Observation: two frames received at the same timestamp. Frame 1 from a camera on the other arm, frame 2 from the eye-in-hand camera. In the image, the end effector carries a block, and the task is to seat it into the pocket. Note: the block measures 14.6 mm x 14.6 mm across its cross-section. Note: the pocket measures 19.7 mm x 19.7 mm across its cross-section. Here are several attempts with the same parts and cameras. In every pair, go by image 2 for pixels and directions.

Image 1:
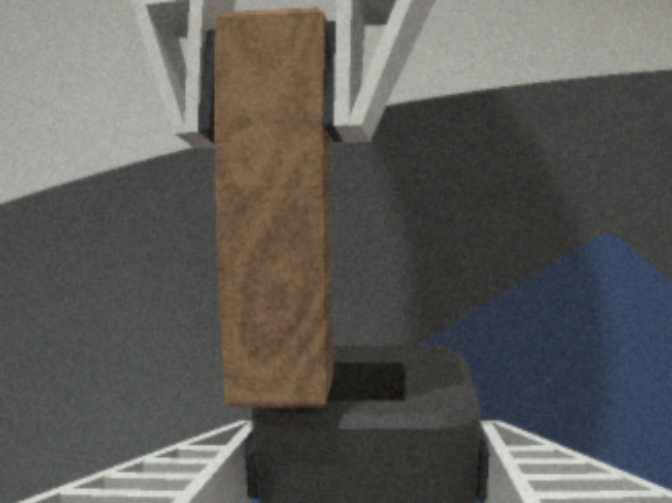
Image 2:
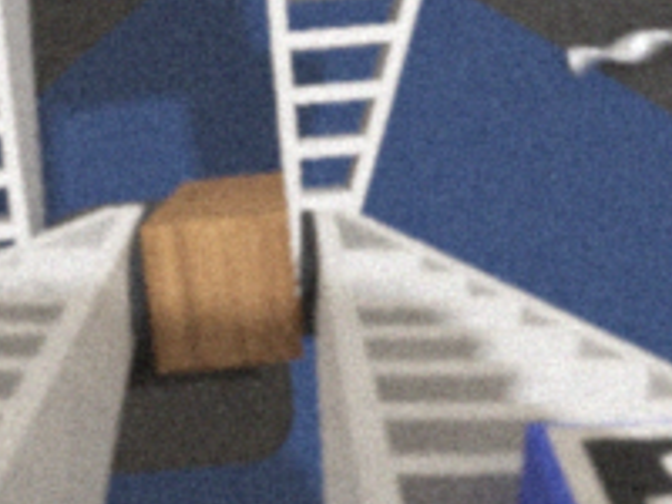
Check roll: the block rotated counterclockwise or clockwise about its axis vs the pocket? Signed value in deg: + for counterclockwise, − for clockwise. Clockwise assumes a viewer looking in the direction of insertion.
1

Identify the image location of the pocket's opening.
[186, 317]

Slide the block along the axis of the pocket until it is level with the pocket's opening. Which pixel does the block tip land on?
[240, 226]

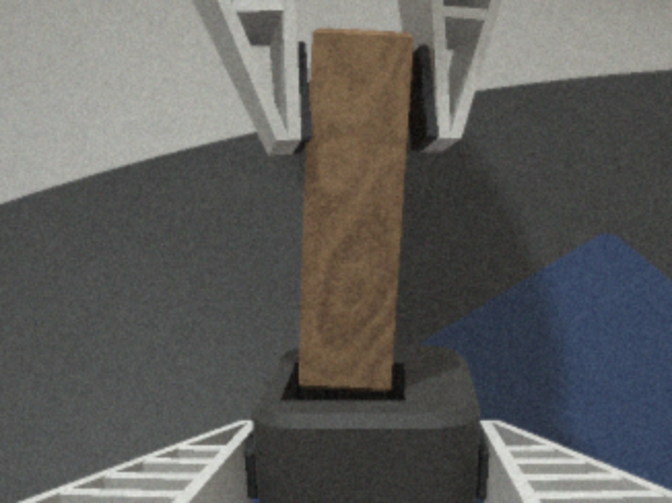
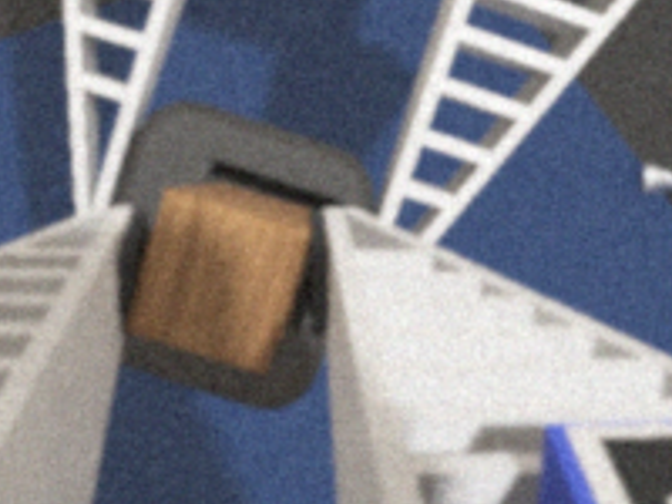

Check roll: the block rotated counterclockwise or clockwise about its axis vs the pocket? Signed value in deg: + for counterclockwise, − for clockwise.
2

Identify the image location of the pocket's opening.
[256, 245]

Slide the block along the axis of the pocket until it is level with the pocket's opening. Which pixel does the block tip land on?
[256, 246]

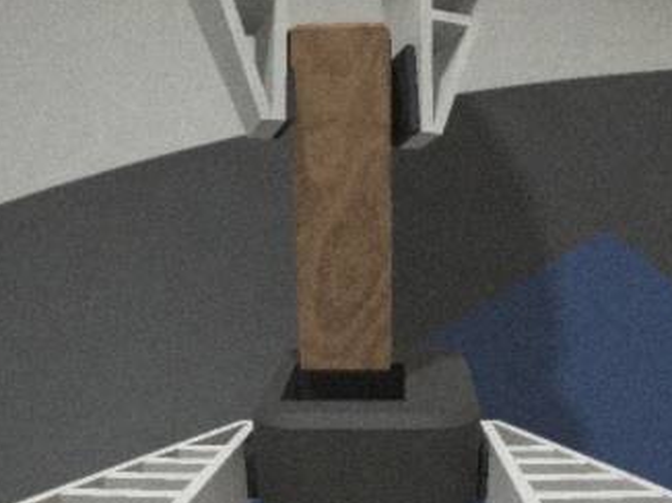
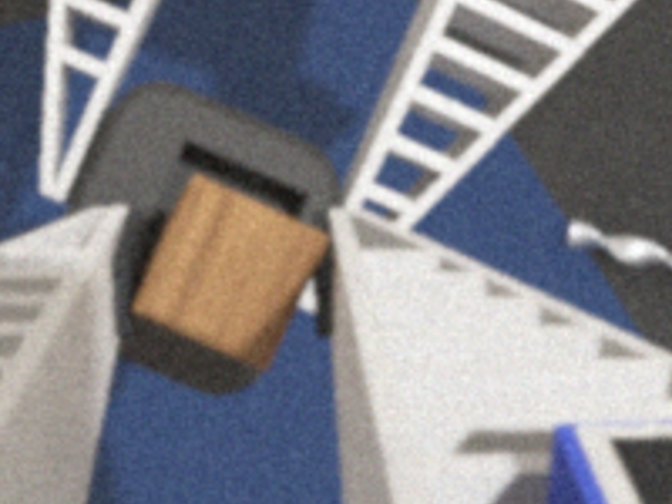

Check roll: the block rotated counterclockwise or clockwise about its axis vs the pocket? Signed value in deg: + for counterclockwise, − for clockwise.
-1

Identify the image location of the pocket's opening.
[220, 229]

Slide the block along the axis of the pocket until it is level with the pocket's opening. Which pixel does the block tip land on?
[205, 260]
